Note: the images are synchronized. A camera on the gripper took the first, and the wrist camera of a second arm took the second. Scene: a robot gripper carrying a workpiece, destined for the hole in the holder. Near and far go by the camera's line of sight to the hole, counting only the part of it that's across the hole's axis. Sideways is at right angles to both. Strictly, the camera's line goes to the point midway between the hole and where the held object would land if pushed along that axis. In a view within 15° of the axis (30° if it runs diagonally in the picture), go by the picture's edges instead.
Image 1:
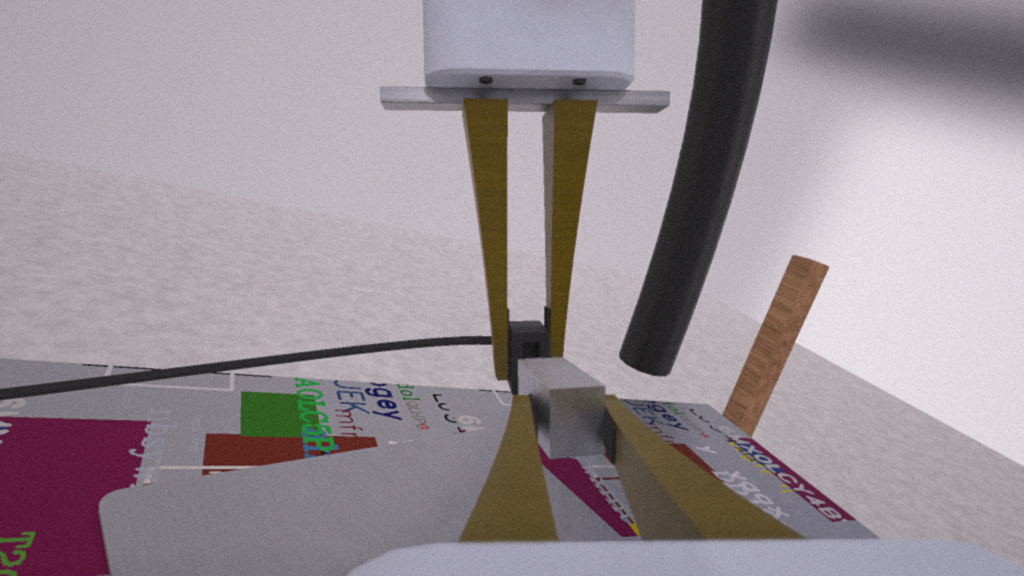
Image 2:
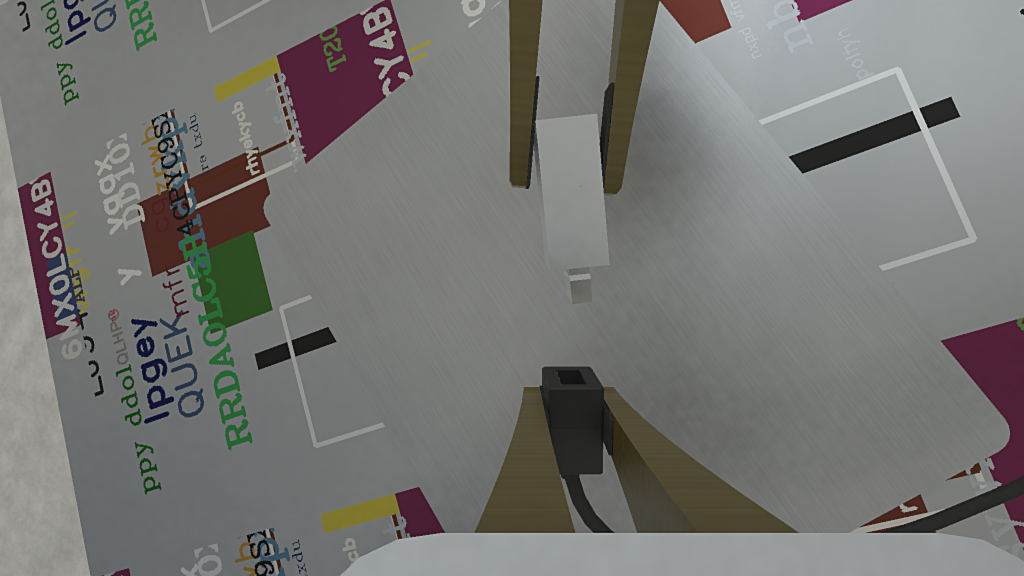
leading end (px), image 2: x=578, y=298
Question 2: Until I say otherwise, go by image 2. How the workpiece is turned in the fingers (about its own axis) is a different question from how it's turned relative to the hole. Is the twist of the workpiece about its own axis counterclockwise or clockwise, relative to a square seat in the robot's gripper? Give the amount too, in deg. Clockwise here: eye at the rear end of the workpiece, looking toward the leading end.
0 degrees
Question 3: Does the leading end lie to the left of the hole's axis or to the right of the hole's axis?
right
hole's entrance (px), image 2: x=571, y=376
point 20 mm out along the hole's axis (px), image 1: x=538, y=378
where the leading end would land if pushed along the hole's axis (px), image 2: x=577, y=376
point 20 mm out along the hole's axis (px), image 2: x=571, y=307
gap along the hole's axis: 22.6 mm
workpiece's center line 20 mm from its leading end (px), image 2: x=572, y=228
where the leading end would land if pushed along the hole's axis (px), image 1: x=526, y=362
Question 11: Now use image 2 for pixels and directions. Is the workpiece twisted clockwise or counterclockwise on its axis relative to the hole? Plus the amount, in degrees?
0 degrees
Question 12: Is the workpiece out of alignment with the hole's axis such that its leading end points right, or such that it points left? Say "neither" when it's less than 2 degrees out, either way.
right
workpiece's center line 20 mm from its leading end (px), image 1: x=549, y=394
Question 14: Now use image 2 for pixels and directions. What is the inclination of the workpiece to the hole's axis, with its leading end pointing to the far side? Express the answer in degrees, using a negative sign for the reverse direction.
3
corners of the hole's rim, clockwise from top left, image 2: x=556, y=369, x=579, y=369, x=586, y=384, x=562, y=384
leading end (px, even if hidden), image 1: x=533, y=379
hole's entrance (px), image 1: x=530, y=363
